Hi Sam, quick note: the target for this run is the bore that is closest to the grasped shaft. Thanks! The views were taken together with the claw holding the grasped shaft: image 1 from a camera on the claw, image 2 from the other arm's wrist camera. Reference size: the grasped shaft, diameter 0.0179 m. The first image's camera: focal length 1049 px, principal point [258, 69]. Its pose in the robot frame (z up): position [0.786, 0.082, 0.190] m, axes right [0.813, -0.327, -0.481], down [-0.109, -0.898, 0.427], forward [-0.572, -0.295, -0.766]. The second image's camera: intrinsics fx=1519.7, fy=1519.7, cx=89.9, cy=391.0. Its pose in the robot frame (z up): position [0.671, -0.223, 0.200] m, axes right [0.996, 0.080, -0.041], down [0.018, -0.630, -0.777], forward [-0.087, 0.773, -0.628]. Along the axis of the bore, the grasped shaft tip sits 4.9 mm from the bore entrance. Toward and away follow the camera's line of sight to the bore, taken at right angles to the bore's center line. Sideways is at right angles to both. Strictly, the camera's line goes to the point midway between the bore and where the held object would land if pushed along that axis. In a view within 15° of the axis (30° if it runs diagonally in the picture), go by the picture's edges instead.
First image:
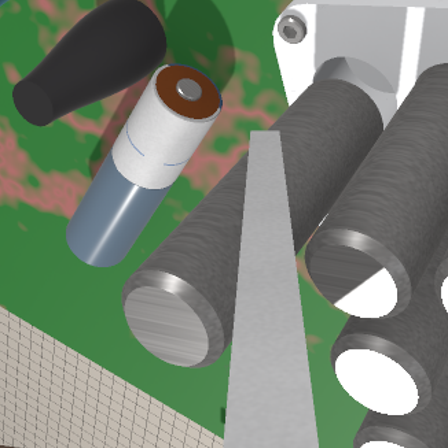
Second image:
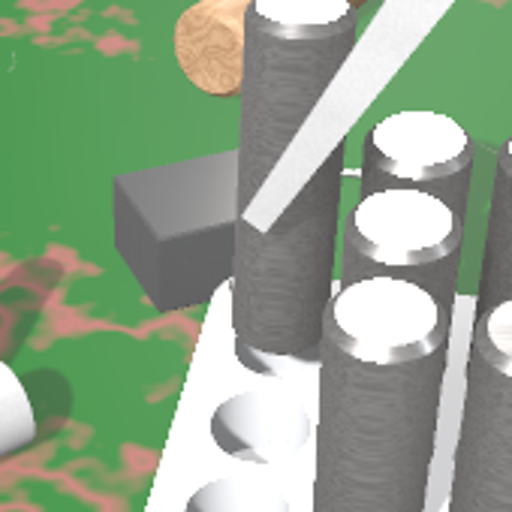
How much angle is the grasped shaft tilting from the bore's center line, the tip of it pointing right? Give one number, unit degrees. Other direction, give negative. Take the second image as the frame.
-2
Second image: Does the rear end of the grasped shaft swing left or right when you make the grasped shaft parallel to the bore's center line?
Left
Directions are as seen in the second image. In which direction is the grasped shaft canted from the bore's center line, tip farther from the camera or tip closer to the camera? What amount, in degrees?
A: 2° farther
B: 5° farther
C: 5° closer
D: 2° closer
C
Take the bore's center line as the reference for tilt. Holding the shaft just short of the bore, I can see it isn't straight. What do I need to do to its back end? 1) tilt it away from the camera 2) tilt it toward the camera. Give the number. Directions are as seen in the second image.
2
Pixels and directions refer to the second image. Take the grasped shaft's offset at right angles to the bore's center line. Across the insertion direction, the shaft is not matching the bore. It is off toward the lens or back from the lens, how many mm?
Toward the lens, 1.3 mm.
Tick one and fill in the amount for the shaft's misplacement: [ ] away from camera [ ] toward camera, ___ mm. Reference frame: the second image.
Toward camera, 1.3 mm
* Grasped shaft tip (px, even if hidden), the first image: [343, 115]
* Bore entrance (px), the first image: [354, 96]
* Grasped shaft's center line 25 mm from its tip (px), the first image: [287, 181]
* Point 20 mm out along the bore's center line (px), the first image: [311, 154]
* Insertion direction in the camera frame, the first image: [0.46, -0.52, 0.72]
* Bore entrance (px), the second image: [281, 345]
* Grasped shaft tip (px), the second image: [279, 330]
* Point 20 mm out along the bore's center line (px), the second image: [283, 264]
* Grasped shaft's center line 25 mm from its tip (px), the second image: [286, 218]
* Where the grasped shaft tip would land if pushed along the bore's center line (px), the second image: [278, 349]
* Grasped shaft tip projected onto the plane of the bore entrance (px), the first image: [353, 101]
